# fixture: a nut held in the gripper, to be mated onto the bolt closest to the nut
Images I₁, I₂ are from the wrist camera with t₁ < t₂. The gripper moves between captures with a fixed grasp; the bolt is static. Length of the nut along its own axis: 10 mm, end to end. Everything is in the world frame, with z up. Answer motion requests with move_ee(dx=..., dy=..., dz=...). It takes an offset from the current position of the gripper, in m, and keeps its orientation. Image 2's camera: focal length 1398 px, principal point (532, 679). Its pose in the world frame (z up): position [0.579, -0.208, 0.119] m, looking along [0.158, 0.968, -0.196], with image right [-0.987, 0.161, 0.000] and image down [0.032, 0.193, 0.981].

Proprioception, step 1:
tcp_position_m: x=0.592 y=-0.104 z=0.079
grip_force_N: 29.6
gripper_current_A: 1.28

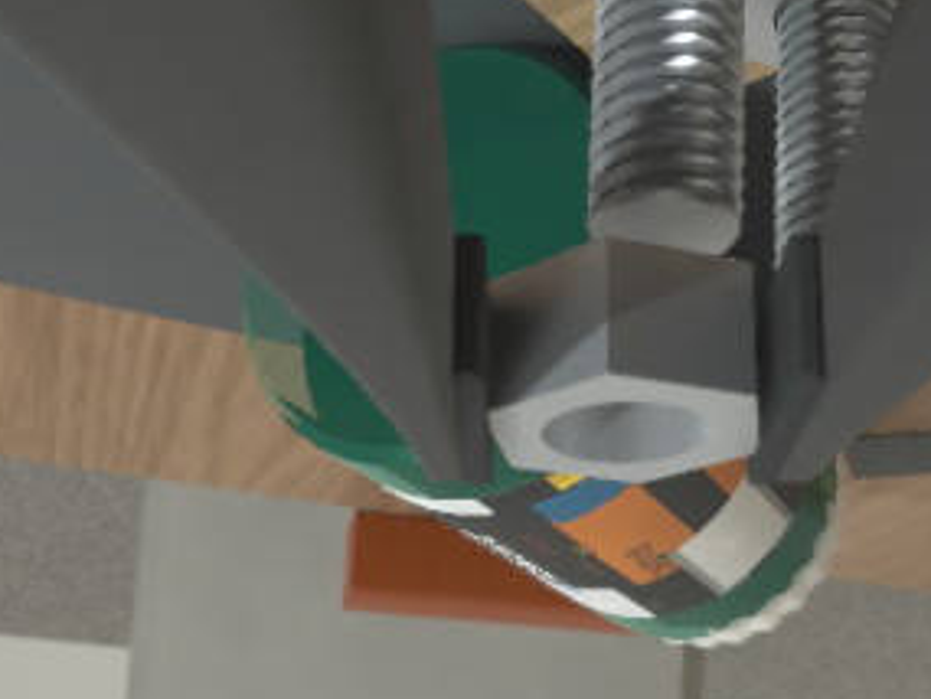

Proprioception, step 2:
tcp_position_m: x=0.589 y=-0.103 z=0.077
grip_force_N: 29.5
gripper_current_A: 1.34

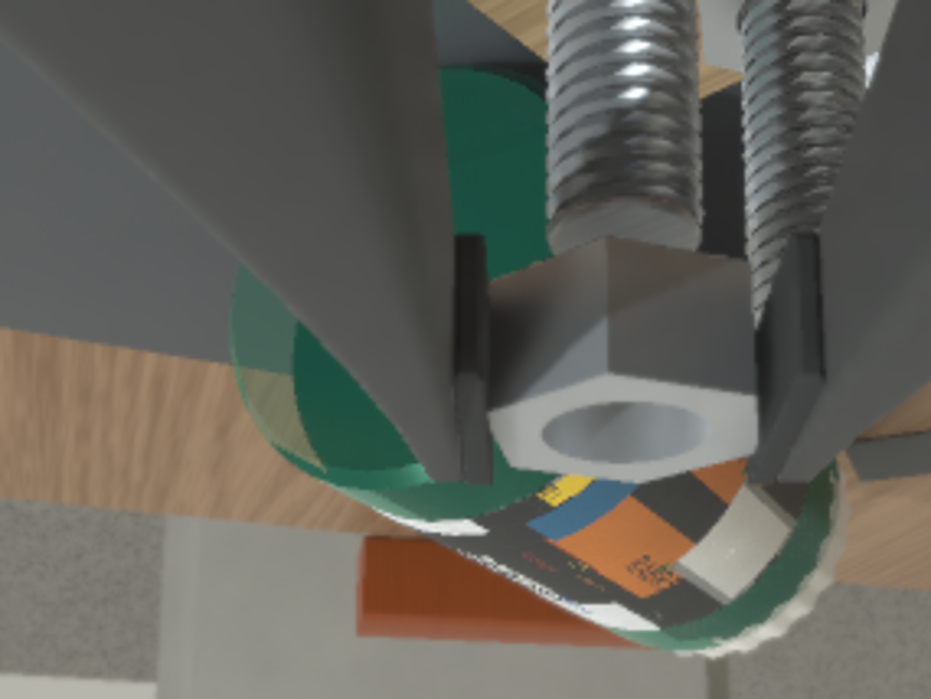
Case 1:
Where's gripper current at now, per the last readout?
1.34 A
